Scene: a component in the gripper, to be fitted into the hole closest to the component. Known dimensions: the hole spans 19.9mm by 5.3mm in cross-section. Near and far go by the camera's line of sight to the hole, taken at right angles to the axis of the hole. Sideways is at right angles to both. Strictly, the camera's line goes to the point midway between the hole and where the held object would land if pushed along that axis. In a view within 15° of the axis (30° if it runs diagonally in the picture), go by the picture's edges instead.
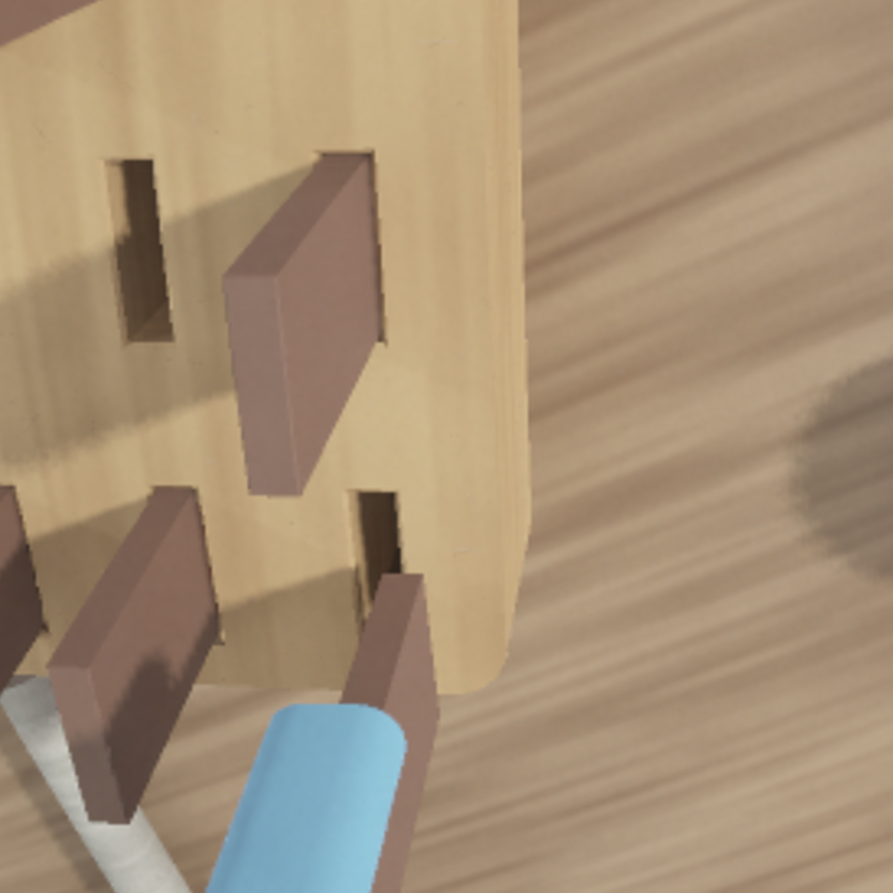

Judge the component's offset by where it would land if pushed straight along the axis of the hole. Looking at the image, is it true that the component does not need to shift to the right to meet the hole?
Yes
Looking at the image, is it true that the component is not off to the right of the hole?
No
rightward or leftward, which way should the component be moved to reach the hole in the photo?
leftward
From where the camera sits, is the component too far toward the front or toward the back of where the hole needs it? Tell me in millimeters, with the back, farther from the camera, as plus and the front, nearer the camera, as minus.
+5.1 mm
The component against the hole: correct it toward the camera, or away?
toward the camera
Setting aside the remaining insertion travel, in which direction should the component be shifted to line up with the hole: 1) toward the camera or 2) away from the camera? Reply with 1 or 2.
1
